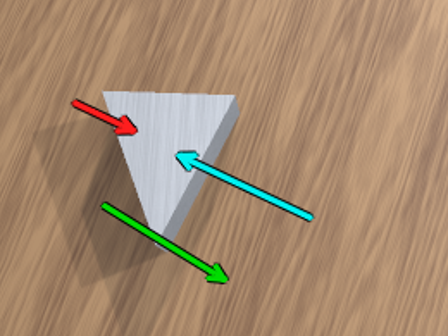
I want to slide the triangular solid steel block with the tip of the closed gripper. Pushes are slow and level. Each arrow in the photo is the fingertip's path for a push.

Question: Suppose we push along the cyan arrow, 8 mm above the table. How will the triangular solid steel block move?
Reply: It slides along with almost no turn.
